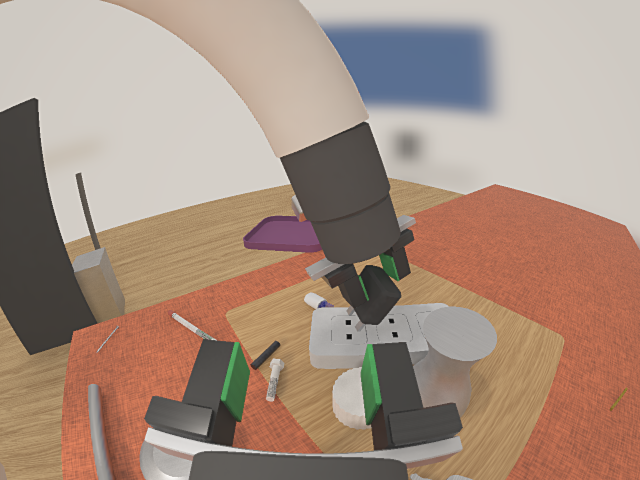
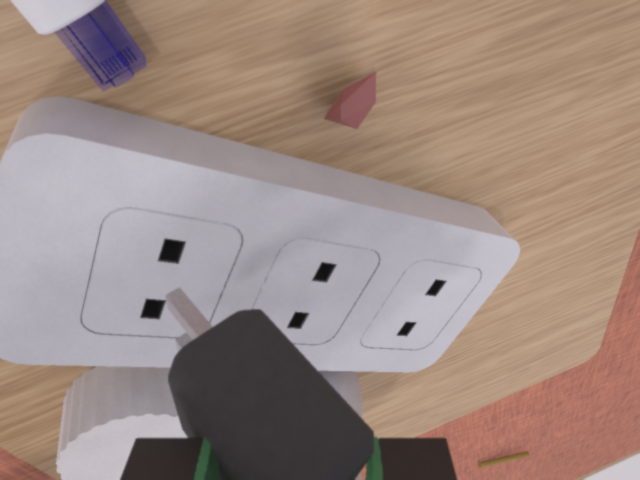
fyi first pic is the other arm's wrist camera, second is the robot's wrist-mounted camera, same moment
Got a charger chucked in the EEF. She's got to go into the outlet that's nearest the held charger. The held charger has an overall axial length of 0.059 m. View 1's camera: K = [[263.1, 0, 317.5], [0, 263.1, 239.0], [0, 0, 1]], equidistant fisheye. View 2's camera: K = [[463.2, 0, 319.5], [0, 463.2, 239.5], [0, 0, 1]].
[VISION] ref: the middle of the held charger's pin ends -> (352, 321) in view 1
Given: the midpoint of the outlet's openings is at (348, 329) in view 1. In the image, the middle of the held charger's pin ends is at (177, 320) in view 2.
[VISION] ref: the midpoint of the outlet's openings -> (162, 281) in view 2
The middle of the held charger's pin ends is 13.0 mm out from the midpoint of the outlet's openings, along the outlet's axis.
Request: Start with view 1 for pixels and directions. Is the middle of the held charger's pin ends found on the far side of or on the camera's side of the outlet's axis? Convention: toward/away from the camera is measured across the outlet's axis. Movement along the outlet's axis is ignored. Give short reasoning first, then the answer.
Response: View 1: tip at (352, 321), outlet at (348, 329)
View 2: tip at (177, 320), outlet at (162, 281)
Let g be the gap along the axis, d the offset away from view 1's camera, and s the offset to the right in view 1
s ≈ 3.9 mm
In view 1 it looks 8.5 mm out along the axis: 0.73 g + 0.69 d - 0.01 s = 8.5
In view 2 it looks 10.6 mm out along the axis: 0.67 g - 0.69 d + 0.26 s = 10.6
Solving: g = 12.9 mm, d = -1.3 mm
Final answer: camera's side

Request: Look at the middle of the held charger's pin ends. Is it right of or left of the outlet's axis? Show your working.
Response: Tip at (352, 321), outlet at (348, 329)
Gap along the axis ≈ 13.0 mm
Pushed straight in, it lands at (352, 330)
Its miss has a component of 3.7 px right
Scale that way ≈ 0.95 px/mm
Offset = 3.7 / 0.95 = 3.9 mm
Final answer: right

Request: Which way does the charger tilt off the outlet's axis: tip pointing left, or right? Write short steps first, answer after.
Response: Tip at (352, 321)
50 mm back along its center line: (379, 285)
If it were straight, that would be at (354, 280)
The difference has a component of 25.6 px right
At about 1.07 px/mm, that's 25.6 / 1.07 = 23.9 mm
Its rear end leans asin(23.9 / 50) = 29° that way, so its tip points left
Final answer: left

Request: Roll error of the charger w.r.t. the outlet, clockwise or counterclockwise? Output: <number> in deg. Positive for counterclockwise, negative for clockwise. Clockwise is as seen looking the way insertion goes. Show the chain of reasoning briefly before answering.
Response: Across its tip, its midline runs from (347, 311) to (358, 331)
Matched to the outlet, that would run from (352, 312) to (353, 330)
So it's rolled about 24° counterclockwise
Final answer: 24
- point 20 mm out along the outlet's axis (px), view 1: (349, 315)
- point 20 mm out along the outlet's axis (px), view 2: (166, 335)
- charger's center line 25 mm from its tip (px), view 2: (233, 390)
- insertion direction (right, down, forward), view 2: [-0.30, -0.61, 0.74]
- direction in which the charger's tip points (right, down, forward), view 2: [-0.67, -0.61, 0.41]
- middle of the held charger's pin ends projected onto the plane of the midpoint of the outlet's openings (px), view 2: (174, 286)
